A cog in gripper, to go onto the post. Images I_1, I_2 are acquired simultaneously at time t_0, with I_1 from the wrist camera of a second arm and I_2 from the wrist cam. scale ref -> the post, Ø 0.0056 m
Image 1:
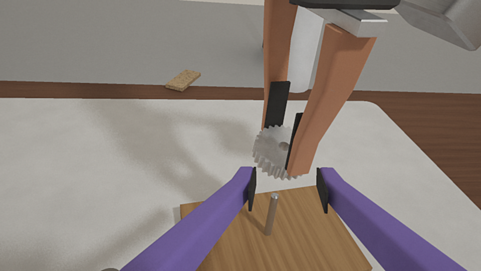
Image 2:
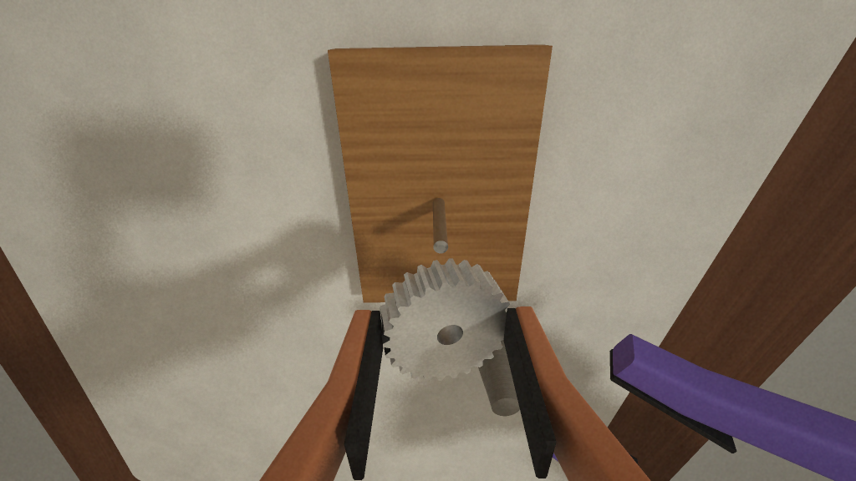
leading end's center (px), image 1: (280, 156)
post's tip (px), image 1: (275, 194)
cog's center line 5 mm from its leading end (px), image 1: (282, 151)
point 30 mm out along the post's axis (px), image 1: (282, 160)
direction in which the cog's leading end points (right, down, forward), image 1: [-0.14, 0.68, 0.72]
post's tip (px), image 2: (440, 248)
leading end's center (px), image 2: (440, 310)
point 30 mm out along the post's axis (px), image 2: (443, 302)
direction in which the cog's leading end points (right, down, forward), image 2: [-0.22, -0.50, 0.84]
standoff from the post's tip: 32.5 mm
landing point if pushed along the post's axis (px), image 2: (438, 251)
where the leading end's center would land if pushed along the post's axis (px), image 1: (273, 193)
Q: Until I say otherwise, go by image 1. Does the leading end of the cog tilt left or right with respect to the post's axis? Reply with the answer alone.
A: left
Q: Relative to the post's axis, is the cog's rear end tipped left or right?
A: right
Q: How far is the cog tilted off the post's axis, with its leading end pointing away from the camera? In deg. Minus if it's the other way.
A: 11
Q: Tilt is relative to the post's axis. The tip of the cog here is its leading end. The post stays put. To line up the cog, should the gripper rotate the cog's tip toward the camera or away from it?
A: Rotate the tip 11° toward the camera.
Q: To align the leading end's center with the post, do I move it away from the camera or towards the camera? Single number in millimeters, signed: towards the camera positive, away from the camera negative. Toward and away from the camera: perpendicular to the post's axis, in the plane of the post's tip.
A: 0.2
